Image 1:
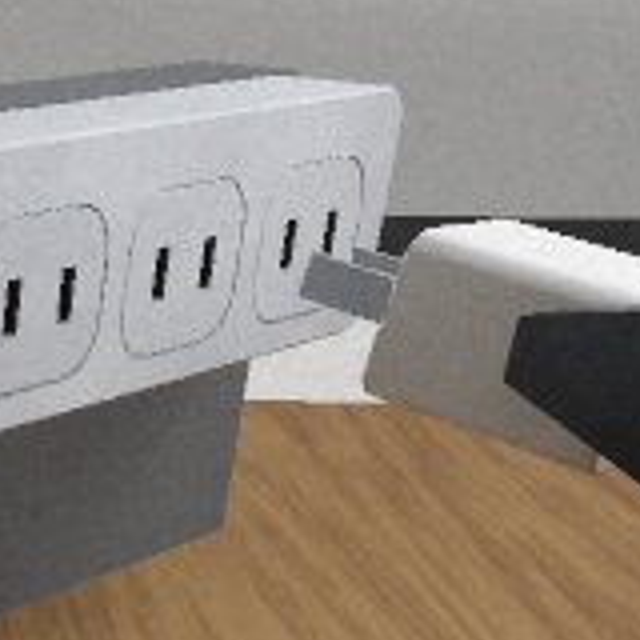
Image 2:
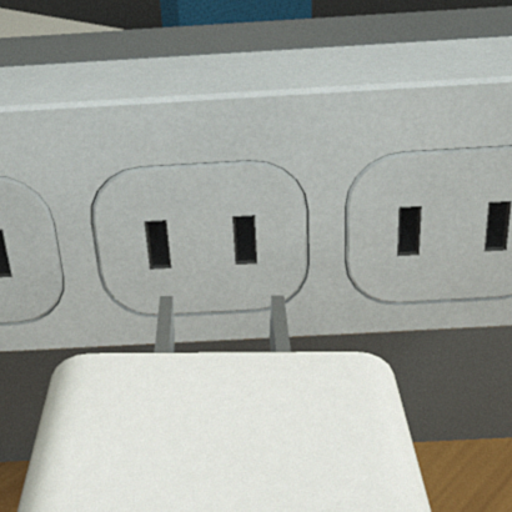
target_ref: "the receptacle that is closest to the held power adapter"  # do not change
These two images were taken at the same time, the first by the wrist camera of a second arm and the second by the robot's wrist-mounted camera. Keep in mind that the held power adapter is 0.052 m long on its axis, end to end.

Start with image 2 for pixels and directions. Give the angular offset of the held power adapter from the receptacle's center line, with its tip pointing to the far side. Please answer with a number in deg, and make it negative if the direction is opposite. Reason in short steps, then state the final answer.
Tip at (222, 314)
20 mm back along its center line: (223, 457)
If it were straight, that would be at (221, 438)
The difference has a component of 21.0 px to the far side
At about 8.25 px/mm, that's 21.0 / 8.25 = 2.5 mm
Its back end leans asin(2.5 / 20) = 7° that way, so its tip points to the near side
So: -7
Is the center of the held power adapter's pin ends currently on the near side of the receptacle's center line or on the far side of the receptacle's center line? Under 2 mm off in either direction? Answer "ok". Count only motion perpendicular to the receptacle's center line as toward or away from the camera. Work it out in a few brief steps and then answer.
Image 2: tip at (222, 314), receptacle at (201, 242)
Image 1: tip at (328, 270), receptacle at (184, 269)
Let g be the gap along the axis, d the offset away from image 2's camera, and s the offset to the right in image 2
s ≈ 3.0 mm
In image 2 it looks 8.2 mm out along the axis: 0.48 g + 0.87 d - 0.02 s = 8.2
In image 1 it looks 20.3 mm out along the axis: 0.85 g + 0.06 d + 0.52 s = 20.3
Solving: g = 22.2 mm, d = -2.8 mm
So: Near side
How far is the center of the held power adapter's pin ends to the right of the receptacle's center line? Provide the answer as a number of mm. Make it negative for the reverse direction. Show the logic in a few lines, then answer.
Tip at (222, 314), receptacle at (201, 242)
Gap along the axis ≈ 22.2 mm
Pushed straight in, it lands at (222, 225)
Its miss has a component of 20.5 px right
Scale that way ≈ 6.9 px/mm
Offset = 20.5 / 6.9 = 3.0 mm
So: 3.0
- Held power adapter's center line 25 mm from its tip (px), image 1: (484, 321)
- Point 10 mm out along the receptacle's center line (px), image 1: (240, 279)
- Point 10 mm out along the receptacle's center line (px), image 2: (199, 279)
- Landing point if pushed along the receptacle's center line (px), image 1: (198, 249)
